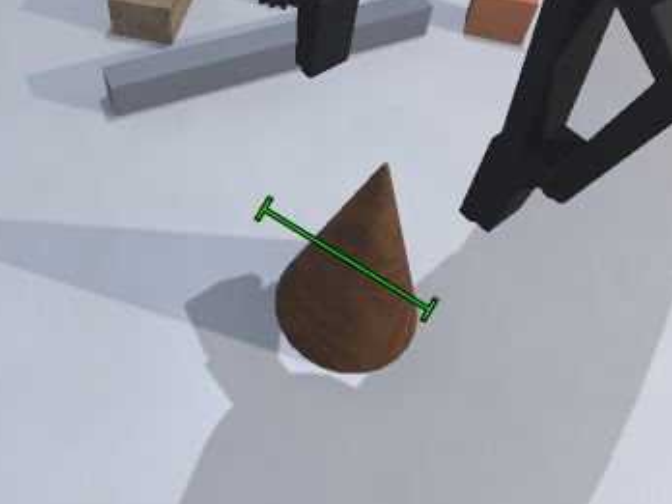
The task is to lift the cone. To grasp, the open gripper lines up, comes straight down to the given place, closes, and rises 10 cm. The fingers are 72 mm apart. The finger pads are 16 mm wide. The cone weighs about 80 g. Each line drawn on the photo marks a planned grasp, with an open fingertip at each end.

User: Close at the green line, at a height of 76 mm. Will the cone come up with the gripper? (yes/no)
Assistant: no
